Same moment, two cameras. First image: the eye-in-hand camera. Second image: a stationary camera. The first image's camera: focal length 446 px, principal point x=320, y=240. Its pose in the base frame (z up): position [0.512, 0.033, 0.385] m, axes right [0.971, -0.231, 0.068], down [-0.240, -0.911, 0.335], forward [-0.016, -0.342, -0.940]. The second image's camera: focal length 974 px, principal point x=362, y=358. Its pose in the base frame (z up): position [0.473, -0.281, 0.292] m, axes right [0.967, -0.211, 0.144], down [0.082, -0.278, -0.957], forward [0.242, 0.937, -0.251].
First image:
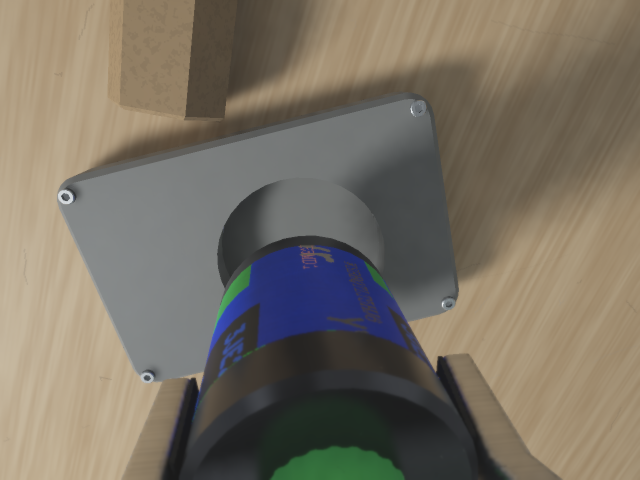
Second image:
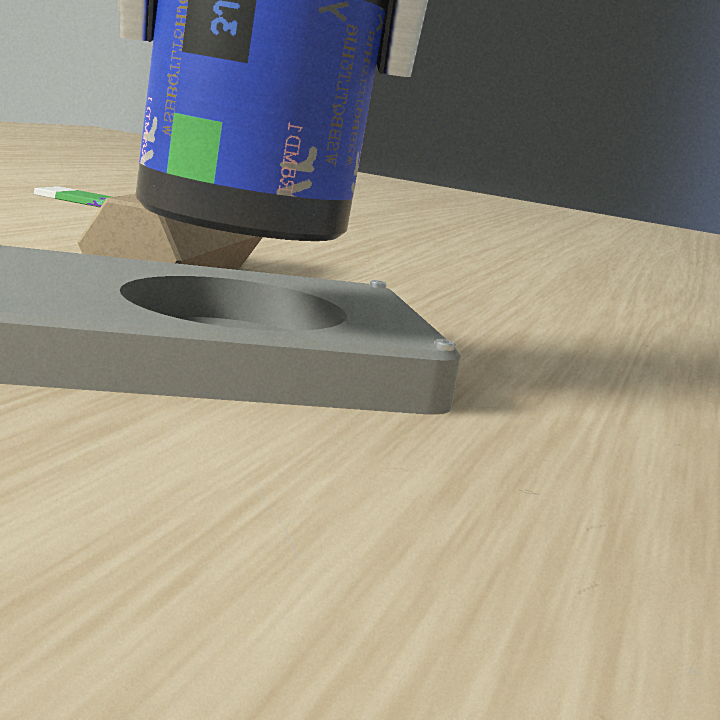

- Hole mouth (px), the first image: x=302, y=260
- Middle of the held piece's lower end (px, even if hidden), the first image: x=305, y=312
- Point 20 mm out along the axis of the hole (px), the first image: x=304, y=284
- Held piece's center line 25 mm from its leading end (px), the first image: x=312, y=358
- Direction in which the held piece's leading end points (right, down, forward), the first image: [-0.10, -0.33, 0.94]
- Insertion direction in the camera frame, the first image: [-0.07, -0.34, 0.94]
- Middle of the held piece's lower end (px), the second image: x=242, y=219
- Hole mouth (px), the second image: x=235, y=301
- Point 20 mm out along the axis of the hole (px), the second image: x=244, y=226
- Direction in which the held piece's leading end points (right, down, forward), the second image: [-0.17, 0.95, 0.25]
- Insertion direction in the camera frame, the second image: [-0.14, 0.96, 0.25]
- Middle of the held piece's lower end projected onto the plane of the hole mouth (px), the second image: x=232, y=307
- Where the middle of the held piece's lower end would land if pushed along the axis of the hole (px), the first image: x=303, y=282
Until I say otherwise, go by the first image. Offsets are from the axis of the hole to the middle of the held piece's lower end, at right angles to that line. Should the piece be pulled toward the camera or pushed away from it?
pulled
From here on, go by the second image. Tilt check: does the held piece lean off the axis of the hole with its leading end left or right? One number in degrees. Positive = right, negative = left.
-2
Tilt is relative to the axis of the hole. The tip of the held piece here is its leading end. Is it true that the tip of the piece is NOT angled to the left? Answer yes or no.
no
